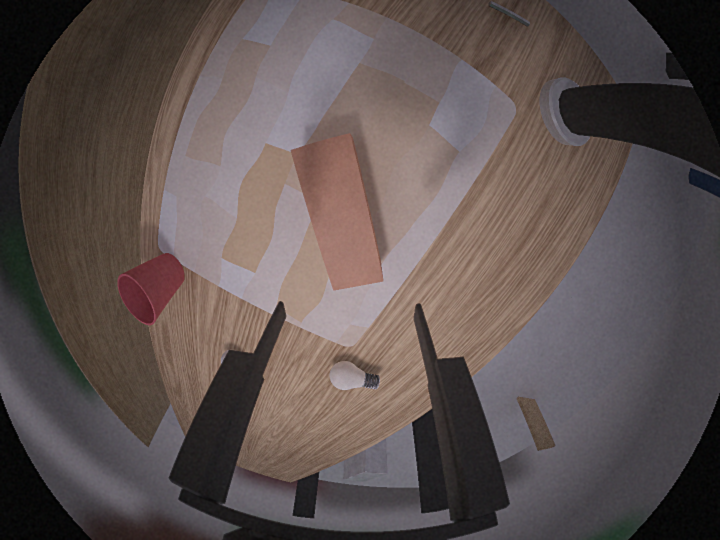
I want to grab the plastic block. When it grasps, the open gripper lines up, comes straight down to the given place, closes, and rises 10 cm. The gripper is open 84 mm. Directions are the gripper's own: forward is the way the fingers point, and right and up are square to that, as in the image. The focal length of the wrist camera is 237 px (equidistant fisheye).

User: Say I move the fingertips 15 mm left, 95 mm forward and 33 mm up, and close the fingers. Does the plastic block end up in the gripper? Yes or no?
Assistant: Yes

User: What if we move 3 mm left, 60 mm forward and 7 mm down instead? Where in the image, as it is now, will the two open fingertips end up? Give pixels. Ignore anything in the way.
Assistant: (303, 274) and (398, 275)

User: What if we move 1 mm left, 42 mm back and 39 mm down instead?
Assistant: (279, 395) and (412, 400)
